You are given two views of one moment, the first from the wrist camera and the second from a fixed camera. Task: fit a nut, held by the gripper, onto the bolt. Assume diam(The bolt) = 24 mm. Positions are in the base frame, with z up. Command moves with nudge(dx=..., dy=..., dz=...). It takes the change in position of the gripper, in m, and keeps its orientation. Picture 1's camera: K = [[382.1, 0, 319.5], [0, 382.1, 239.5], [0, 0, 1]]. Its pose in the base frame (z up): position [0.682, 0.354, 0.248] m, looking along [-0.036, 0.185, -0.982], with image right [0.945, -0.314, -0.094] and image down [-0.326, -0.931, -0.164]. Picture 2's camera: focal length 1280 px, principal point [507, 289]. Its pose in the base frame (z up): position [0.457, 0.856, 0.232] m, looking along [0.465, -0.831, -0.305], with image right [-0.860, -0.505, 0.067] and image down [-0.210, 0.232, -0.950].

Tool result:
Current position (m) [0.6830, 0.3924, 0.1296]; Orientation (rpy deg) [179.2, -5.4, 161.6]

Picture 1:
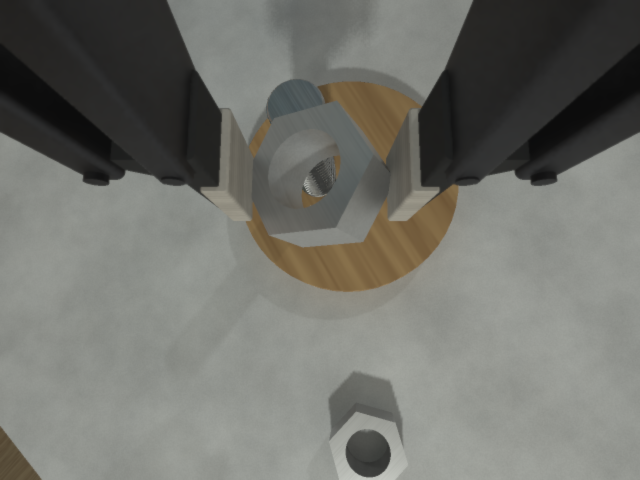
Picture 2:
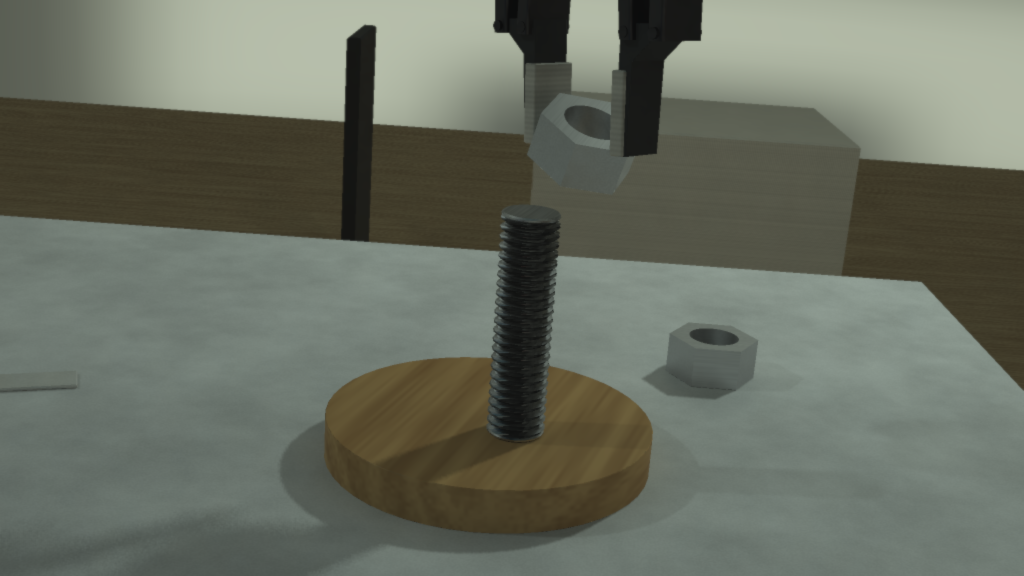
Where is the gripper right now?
[0.6830, 0.3924, 0.1296]
